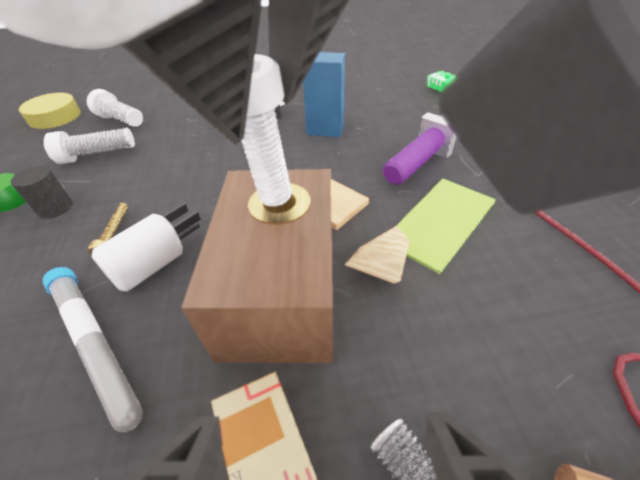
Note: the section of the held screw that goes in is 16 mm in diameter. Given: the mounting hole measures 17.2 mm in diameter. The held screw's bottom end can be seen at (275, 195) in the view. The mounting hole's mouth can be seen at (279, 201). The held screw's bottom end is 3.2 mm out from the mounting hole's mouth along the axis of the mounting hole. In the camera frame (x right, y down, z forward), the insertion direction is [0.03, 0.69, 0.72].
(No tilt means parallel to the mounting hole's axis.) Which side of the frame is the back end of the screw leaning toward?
Left
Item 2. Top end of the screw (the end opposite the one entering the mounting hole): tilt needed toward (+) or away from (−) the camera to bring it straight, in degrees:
-3.2°
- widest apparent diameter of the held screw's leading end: 29 px
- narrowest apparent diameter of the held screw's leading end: 20 px
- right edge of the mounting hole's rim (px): (296, 199)
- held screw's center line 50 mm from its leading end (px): (250, 97)
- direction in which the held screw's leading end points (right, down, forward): [0.09, 0.64, 0.77]
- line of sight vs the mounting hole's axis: 50.7 deg
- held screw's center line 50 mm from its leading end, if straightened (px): (259, 93)
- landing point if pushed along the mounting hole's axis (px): (276, 200)
